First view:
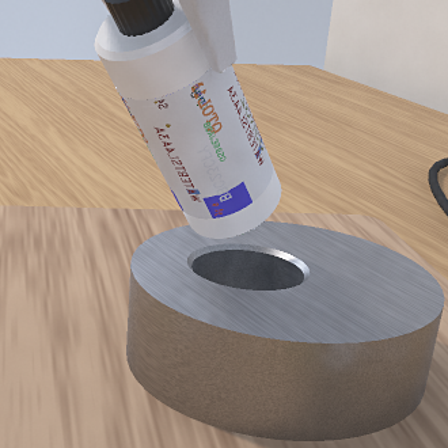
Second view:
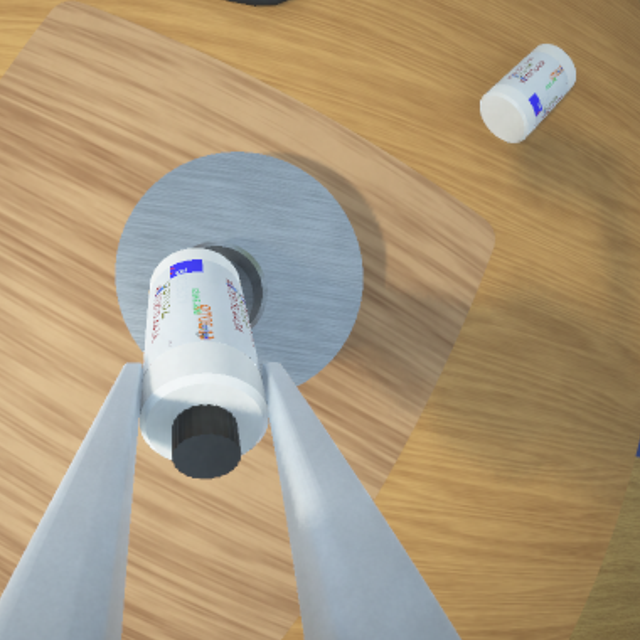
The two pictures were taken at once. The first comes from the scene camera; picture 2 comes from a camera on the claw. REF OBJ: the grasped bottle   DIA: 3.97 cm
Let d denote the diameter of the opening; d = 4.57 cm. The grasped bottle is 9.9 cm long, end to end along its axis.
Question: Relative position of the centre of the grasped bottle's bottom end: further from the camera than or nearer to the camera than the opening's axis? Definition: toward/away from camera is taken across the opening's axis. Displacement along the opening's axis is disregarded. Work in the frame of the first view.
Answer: further

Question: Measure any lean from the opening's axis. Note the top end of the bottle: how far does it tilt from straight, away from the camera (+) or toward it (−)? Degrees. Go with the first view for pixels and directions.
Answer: -26.2°

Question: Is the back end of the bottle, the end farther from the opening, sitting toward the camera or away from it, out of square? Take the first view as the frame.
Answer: Toward the camera

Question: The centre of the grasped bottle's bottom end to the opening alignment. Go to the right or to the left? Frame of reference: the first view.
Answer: right

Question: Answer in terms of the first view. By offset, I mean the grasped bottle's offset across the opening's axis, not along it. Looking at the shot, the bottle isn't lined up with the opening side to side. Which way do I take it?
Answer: Right

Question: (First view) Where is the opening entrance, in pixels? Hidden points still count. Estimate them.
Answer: (248, 265)

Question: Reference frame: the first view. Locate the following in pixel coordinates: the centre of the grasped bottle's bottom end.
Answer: (235, 205)

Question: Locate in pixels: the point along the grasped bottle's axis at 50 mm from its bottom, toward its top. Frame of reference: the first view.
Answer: (188, 106)

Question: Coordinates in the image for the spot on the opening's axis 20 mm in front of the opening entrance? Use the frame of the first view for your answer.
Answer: (254, 218)

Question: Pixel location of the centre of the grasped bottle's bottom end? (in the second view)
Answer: (195, 286)

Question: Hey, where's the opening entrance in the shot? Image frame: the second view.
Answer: (216, 291)

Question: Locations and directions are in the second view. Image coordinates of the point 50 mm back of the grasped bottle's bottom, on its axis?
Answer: (199, 355)

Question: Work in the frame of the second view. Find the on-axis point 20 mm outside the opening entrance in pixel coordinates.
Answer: (220, 287)

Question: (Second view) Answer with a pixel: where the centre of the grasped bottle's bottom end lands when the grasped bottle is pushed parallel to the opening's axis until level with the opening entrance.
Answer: (193, 291)

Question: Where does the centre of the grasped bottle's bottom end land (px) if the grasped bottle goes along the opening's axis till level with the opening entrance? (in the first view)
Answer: (230, 256)

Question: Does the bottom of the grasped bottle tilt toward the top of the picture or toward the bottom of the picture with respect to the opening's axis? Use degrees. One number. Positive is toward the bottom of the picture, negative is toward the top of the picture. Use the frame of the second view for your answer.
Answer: -34.8

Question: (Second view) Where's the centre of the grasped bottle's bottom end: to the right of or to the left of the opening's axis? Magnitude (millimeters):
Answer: left, 11.3 mm

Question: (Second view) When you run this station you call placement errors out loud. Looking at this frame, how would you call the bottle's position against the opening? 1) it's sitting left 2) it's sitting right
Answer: 1
